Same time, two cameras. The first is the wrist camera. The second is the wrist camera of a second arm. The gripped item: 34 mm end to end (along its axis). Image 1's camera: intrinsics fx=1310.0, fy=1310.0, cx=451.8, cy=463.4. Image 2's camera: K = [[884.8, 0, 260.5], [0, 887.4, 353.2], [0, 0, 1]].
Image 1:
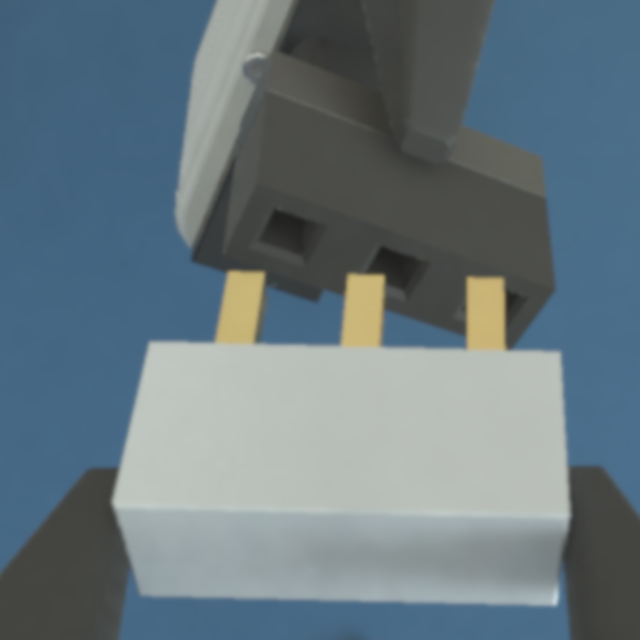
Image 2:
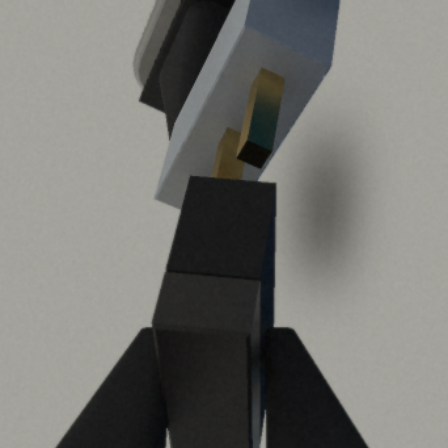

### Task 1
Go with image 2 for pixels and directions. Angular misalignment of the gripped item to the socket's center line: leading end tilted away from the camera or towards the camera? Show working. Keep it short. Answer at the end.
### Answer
Leading end at (218,211)
30 mm back along its center line: (247,75)
If it were straight, that would be at (247,82)
The difference has a component of 6.4 px towards the camera
At about 5.31 px/mm, that's 6.4 / 5.31 = 1.2 mm
Its tail end leans asin(1.2 / 30) = 2° that way, so its leading end points away from the camera
Answer: Away
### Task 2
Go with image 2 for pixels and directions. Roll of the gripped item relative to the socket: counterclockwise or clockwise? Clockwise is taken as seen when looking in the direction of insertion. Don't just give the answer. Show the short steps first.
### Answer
Across its leading end, its midline runs from (207,206) to (230,216)
Matched to the socket, that would run from (206,210) to (231,212)
So it's rolled about 25° counterclockwise
Answer: Counterclockwise
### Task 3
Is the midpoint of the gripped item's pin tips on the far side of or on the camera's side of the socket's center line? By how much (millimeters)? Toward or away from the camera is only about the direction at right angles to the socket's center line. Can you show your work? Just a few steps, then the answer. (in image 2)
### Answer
Image 2: leading end at (218,211), socket at (236,276)
Image 1: leading end at (366,288), socket at (392,273)
Let g be the gap along the axis, d the offset away from image 2's camera, and s the offset to the right in image 2
s ≈ -4.2 mm
In image 2 it looks 8.3 mm out along the axis: 0.74 g - 0.67 d - 0.02 s = 8.3
In image 1 it looks -2.6 mm across the axis (right is positive): 0.97 d - 0.24 s = -2.6
Solving: g = 7.7 mm, d = -3.7 mm
Answer: 3.7 mm to the camera's side
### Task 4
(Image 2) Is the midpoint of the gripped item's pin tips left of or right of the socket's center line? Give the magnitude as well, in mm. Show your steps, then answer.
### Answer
Leading end at (218,211), socket at (236,276)
Gap along the axis ≈ 7.8 mm
Pushed straight in, it lands at (209,251)
Its miss has a component of 30.9 px left
Scale that way ≈ 7.36 px/mm
Offset = 30.9 / 7.36 = 4.2 mm
Answer: 4.2 mm left
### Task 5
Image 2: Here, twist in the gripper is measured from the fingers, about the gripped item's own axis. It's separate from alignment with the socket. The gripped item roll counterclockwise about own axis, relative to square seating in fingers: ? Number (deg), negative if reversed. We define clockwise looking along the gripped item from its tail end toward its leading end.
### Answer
0
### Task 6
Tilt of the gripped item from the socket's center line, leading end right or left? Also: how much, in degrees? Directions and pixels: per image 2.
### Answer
0°
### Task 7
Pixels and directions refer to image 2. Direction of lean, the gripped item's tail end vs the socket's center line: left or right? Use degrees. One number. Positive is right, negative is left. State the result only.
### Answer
0
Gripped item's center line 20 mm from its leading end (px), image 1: (354,435)
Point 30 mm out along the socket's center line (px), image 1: (390,490)
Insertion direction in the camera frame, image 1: [-0.02, -0.77, 0.64]
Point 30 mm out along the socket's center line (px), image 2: (263,136)
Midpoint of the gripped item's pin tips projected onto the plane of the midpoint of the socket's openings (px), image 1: (368,237)
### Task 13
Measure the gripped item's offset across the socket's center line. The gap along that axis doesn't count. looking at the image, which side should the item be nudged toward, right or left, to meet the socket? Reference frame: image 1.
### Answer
right
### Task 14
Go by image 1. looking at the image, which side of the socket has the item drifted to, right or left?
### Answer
left
